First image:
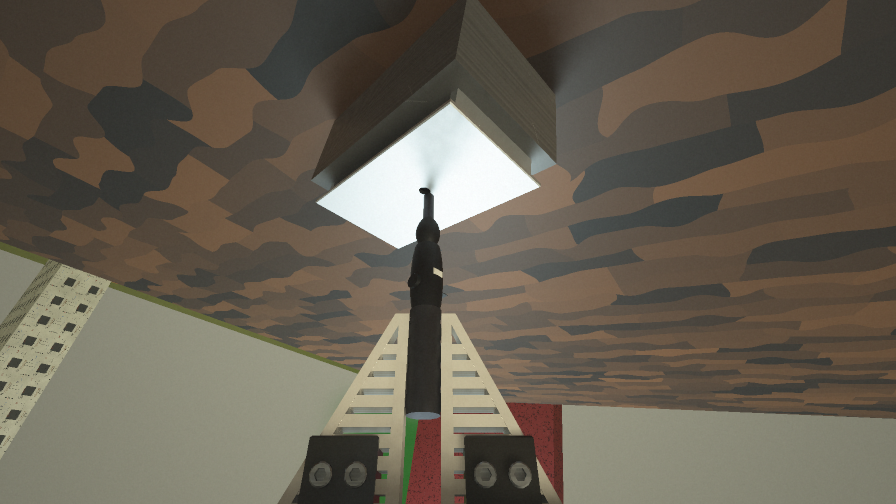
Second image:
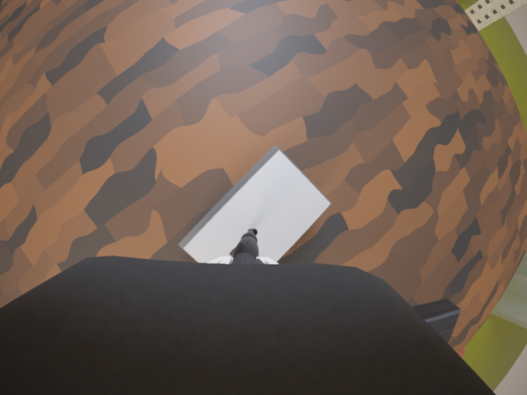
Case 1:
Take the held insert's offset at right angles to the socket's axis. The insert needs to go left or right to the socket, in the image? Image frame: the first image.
Left
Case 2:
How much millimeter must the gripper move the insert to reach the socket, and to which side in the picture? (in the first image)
2 mm to the left
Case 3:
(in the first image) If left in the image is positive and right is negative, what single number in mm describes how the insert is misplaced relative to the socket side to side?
-2 mm
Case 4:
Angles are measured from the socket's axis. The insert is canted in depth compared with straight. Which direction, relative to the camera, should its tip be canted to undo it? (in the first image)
Toward the camera
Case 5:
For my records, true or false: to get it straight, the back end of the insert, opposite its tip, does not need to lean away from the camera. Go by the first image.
False
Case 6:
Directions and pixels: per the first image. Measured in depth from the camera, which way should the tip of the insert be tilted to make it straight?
Toward the camera
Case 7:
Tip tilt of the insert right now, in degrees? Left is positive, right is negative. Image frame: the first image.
+7°
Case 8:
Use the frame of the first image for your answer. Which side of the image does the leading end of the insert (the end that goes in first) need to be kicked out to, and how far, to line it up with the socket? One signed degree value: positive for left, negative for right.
-7°
